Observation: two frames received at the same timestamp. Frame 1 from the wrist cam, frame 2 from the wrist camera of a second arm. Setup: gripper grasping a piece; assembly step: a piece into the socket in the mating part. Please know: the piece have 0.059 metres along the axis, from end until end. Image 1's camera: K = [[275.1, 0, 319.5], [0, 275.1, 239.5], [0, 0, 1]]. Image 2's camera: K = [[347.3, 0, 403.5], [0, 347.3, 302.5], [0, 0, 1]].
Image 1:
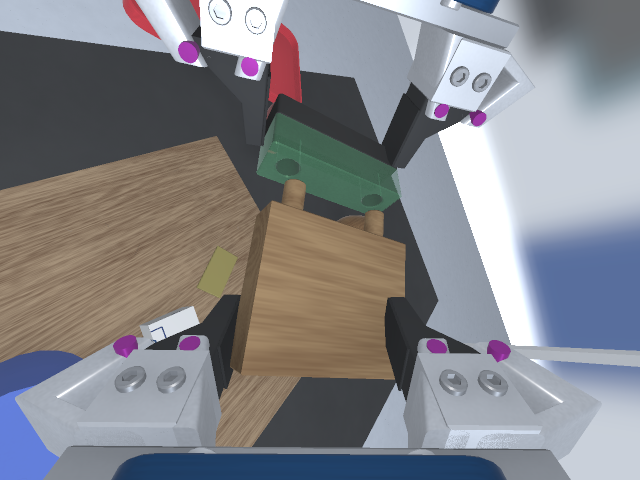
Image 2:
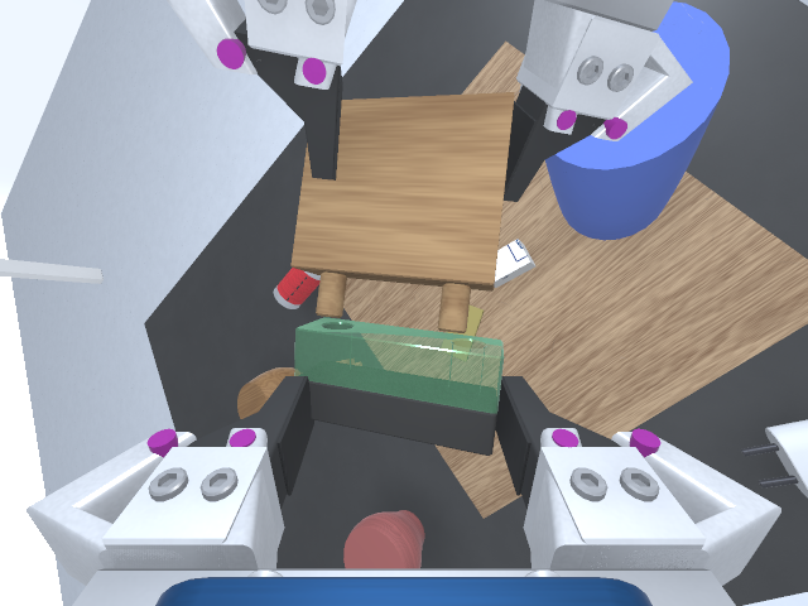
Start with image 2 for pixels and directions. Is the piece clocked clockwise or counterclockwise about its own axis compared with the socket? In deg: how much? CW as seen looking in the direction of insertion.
1 deg clockwise
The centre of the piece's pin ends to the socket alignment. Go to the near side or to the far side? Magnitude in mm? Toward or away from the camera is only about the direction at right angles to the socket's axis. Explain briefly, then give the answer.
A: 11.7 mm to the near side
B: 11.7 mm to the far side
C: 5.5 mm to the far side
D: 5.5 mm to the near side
Image 2: leading end at [387, 323], socket at [400, 334]
Image 1: leading end at [338, 199], socket at [333, 186]
Let g be the gap along the axis, d the offset away from image 2's camera, and s the offset to the right in image 2
s ≈ -3.6 mm
In image 2 it looks 2.5 mm out along the axis: 0.97 g + 0.25 d + 0.01 s = 2.5
In image 1 it looks 5.0 mm out along the axis: 0.77 g + 0.61 d - 0.2 s = 5.0
Solving: g = 1.2 mm, d = 5.5 mm
So: D
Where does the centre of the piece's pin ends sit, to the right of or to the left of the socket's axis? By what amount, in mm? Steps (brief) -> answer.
Leading end at [387, 323], socket at [400, 334]
Gap along the axis ≈ 1.2 mm
Pushed straight in, it lands at [387, 328]
Its miss has a component of 13.4 px left
Scale that way ≈ 3.75 px/mm
Offset = 13.4 / 3.75 = 3.6 mm
So: 3.6 mm left
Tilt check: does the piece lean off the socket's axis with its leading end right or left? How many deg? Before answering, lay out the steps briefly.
Leading end at [387, 323]
50 mm back along its center line: [408, 145]
If it were straight, that would be at [399, 129]
The difference has a component of 9.7 px right
At about 3.78 px/mm, that's 9.7 / 3.78 = 2.6 mm
Its tail end leans asin(2.6 / 50) = 3° that way, so its leading end points left
So: 3 deg left
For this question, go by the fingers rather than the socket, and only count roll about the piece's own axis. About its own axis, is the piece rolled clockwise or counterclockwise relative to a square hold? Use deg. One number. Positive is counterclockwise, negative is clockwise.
-29
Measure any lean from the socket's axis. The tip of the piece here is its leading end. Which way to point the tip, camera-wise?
Away from the camera.
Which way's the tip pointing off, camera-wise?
Toward the camera.
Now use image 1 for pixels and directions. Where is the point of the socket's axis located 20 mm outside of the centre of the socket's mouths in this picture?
[334, 234]
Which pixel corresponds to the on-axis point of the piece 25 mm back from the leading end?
[332, 264]
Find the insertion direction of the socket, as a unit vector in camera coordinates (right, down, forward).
[0.00, -0.87, 0.49]
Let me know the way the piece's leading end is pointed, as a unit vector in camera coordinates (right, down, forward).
[0.10, -0.94, 0.32]
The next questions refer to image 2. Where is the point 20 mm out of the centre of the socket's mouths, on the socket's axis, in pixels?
[405, 256]
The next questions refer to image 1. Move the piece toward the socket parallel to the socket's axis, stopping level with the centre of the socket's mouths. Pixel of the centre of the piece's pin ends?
[337, 196]
